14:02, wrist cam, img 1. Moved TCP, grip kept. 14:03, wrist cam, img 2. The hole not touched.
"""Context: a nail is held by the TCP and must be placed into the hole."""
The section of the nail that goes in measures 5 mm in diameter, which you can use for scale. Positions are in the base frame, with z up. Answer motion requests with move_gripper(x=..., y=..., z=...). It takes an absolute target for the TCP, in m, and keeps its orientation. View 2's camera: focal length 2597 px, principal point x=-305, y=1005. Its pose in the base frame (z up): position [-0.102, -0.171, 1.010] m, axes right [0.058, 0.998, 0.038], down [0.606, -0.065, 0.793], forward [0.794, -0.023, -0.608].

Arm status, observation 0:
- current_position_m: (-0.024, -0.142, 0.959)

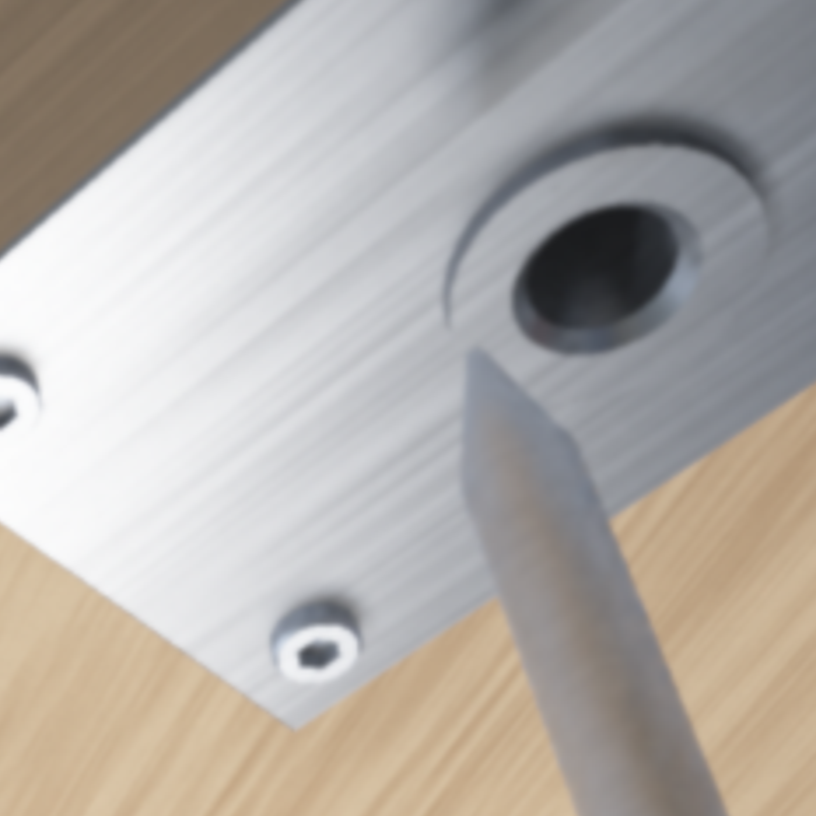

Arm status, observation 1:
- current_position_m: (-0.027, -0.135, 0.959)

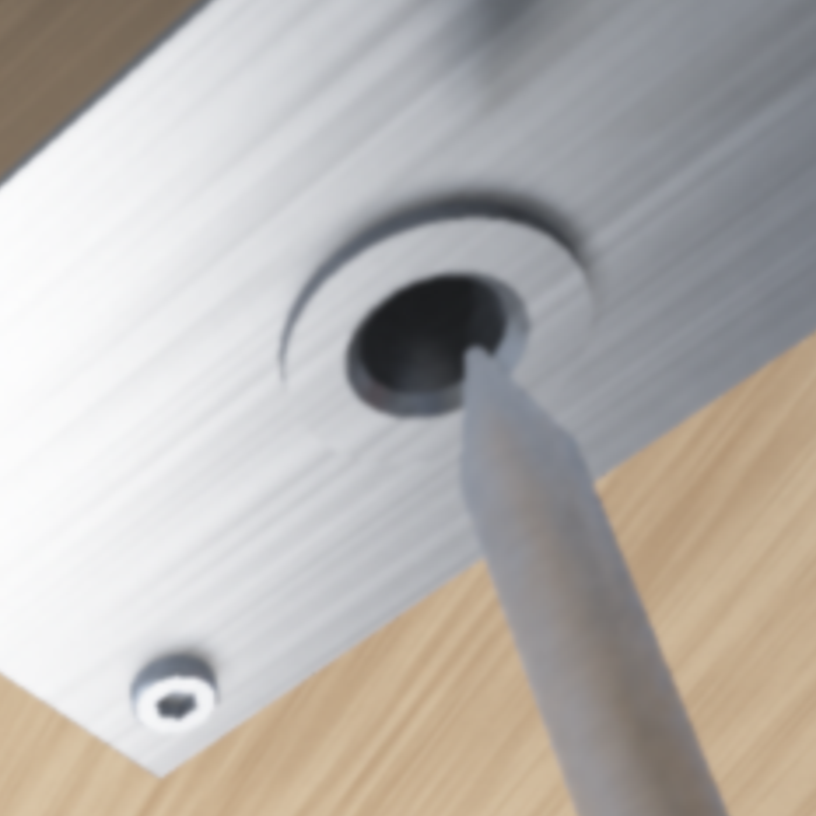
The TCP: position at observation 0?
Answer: (-0.024, -0.142, 0.959)
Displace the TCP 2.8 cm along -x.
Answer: move_gripper(x=-0.055, y=-0.135, z=0.959)
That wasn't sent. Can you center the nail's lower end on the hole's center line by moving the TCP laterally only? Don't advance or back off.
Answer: move_gripper(x=-0.021, y=-0.134, z=0.959)
